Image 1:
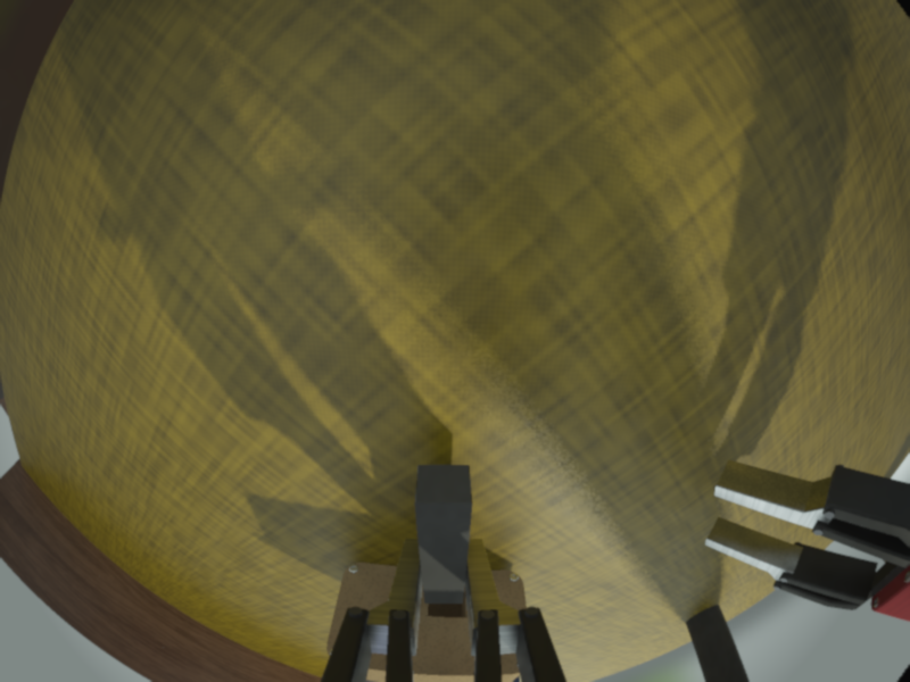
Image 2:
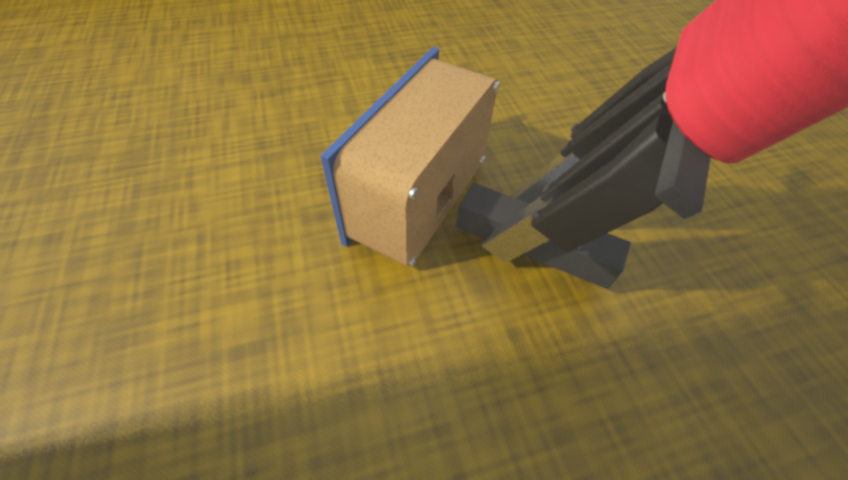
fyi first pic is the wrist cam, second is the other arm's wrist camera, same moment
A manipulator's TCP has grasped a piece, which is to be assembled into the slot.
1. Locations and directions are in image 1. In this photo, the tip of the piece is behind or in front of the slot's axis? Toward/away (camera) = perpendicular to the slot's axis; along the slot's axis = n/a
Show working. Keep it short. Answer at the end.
Image 1: tip at (443, 588), slot at (447, 600)
Image 2: tip at (464, 204), slot at (445, 197)
Let g be the gap along the axis, d the offset away from image 1's camera, and s the offset to the right in image 1
s ≈ -2.6 mm
In image 1 it looks 6.6 mm out along the axis: 0.4 g + 0.92 d + 0.01 s = 6.6
In image 2 it looks 11.4 mm out along the axis: 0.97 g + 0.19 d - 0.18 s = 11.4
Solving: g = 10.8 mm, d = 2.5 mm
Final answer: behind
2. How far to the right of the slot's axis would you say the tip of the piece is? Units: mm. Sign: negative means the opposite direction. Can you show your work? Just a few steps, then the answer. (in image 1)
Tip at (443, 588), slot at (447, 600)
Gap along the axis ≈ 10.8 mm
Pushed straight in, it lands at (442, 596)
Its miss has a component of 4.9 px to the left
Scale that way ≈ 1.84 px/mm
Offset = 4.9 / 1.84 = 2.7 mm
Final answer: -2.7
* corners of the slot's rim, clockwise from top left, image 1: (429, 584), (465, 585), (466, 617), (427, 615)
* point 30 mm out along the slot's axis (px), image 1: (450, 577)
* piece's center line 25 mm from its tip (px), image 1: (443, 567)
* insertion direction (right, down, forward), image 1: [-0.04, 0.91, 0.41]
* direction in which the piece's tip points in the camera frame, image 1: [0.00, 0.91, 0.41]
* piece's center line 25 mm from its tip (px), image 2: (505, 221)
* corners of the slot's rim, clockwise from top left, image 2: (455, 173), (452, 197), (435, 220), (437, 196)
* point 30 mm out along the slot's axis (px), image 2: (494, 218)
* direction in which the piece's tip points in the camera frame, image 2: [-0.89, -0.38, 0.24]
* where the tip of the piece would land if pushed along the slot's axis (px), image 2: (447, 197)
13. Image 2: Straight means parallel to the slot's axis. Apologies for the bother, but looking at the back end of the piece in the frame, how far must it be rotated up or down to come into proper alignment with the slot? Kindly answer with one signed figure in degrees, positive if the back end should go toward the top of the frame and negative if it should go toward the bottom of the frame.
-2°
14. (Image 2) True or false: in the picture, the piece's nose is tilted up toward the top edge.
False
